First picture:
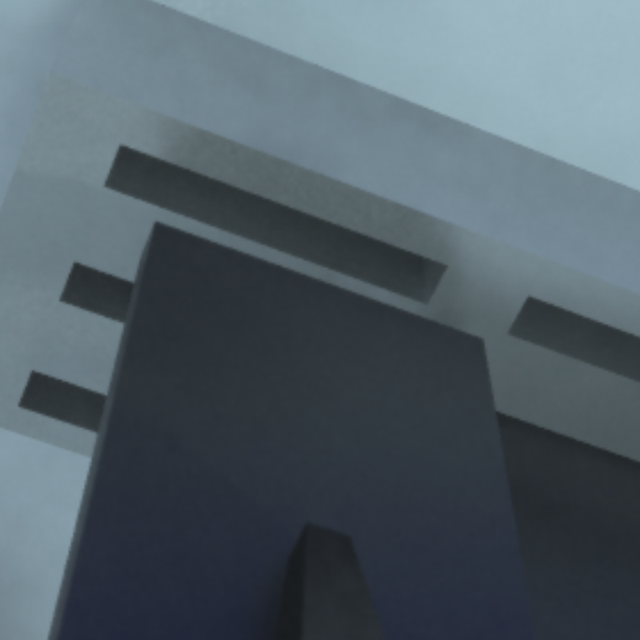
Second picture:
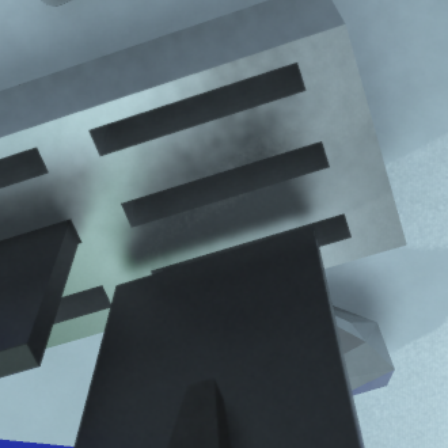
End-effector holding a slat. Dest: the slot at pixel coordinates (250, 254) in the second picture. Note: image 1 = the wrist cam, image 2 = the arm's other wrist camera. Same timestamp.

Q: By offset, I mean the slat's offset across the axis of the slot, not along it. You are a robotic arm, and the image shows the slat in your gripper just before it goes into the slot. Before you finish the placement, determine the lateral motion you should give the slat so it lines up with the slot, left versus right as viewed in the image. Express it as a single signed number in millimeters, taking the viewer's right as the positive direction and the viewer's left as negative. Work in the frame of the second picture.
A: +9 mm
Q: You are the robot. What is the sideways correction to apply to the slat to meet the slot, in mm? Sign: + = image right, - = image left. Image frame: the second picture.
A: +9 mm
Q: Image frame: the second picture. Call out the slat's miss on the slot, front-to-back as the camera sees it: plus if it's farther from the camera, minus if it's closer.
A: -2 mm
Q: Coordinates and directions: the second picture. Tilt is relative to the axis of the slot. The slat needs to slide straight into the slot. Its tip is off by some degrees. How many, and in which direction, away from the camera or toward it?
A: 3 degrees, away from the camera.
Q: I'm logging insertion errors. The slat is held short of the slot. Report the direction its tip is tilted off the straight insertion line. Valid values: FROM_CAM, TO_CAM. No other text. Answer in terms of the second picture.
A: FROM_CAM
